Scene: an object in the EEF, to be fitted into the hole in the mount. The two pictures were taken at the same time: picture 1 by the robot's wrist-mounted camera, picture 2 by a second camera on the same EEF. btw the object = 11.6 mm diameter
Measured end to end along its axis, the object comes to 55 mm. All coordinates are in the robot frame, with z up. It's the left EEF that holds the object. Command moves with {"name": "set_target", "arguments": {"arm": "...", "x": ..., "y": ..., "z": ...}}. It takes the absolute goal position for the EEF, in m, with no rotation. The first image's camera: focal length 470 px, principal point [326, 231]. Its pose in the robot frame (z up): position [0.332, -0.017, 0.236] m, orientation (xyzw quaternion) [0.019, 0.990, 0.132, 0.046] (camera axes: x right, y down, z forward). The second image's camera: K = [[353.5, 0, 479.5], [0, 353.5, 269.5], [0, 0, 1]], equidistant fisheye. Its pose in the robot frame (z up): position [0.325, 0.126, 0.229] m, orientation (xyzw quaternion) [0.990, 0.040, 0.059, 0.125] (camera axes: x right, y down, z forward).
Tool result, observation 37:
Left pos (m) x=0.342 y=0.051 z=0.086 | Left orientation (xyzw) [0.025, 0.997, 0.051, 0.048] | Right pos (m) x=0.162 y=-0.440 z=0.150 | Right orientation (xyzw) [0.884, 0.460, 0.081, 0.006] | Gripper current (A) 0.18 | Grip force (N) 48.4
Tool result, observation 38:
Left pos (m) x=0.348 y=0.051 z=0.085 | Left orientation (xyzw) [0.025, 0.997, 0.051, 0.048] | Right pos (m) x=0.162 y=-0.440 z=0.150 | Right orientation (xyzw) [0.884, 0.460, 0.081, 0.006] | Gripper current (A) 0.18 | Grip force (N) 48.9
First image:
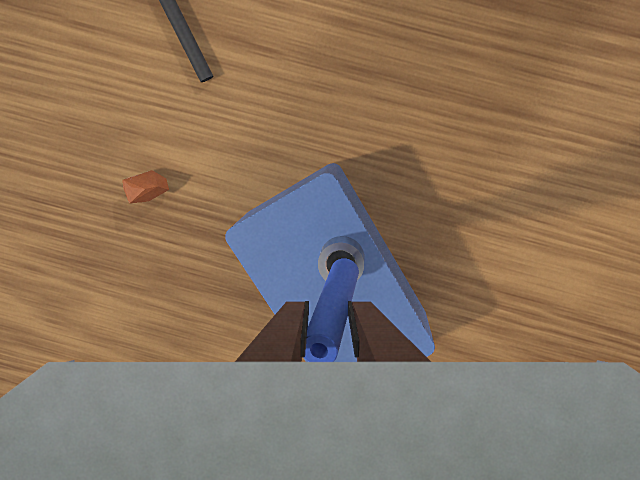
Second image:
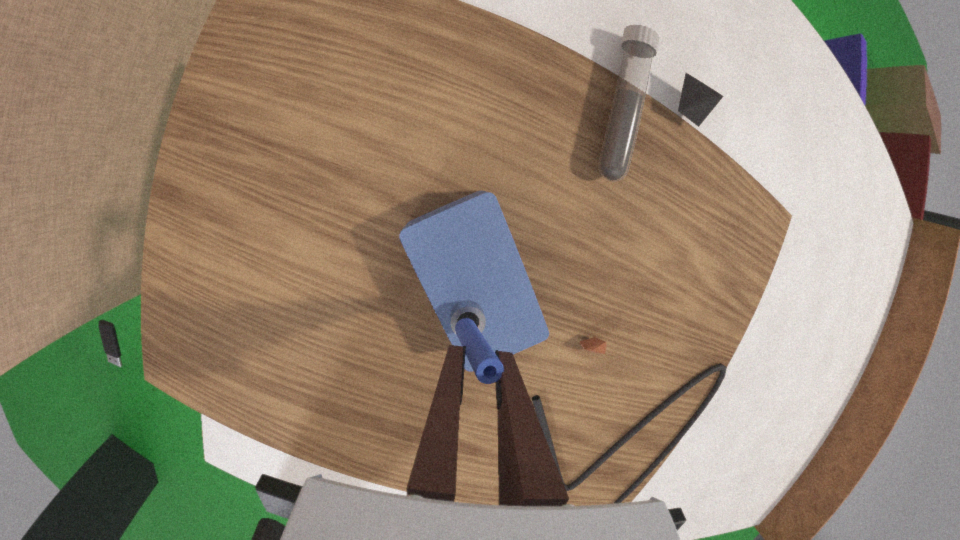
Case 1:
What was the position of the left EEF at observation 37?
x=0.342 y=0.051 z=0.086
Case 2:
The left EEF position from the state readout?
x=0.348 y=0.051 z=0.085
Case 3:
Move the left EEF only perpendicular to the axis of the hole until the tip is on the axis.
{"name": "set_target", "arguments": {"arm": "left", "x": 0.350, "y": 0.051, "z": 0.085}}
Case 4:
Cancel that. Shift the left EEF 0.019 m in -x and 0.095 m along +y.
{"name": "set_target", "arguments": {"arm": "left", "x": 0.329, "y": 0.146, "z": 0.085}}
